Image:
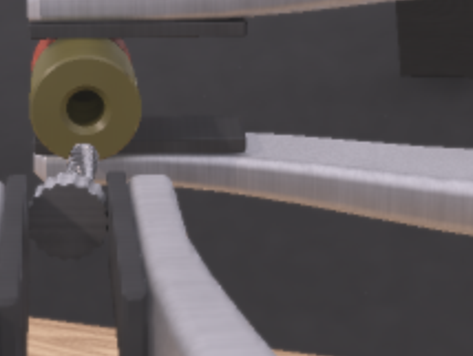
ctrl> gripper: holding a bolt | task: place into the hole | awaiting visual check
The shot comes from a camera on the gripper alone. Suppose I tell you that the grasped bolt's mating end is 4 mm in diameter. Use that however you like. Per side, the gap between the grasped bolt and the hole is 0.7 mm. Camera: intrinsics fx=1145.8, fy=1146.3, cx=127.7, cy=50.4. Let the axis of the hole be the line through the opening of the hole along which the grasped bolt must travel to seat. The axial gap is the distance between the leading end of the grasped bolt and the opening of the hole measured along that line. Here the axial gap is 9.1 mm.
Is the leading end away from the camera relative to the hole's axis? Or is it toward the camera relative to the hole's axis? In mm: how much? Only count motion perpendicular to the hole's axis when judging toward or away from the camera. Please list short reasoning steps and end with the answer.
Leading end at (84, 156), hole at (85, 110)
Gap along the axis ≈ 9.1 mm
Pushed straight in, it lands at (82, 135)
Its miss has a component of 24.6 px away from the camera
Scale that way ≈ 6.79 px/mm
Offset = 24.6 / 6.79 = 3.6 mm
So: Away, 3.6 mm

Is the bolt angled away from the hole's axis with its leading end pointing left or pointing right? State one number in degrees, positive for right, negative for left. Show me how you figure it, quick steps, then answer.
Leading end at (84, 156)
20 mm back along its center line: (69, 214)
If it were straight, that would be at (88, 213)
The difference has a component of 19.6 px left
At about 8.6 px/mm, that's 19.6 / 8.6 = 2.3 mm
Its back end leans asin(2.3 / 20) = 7° that way, so its leading end points right
So: 7

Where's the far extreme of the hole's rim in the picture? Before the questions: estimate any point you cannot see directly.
(87, 128)

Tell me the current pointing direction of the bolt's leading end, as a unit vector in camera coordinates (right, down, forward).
[0.05, -0.25, 0.97]

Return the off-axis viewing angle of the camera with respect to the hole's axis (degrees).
17°
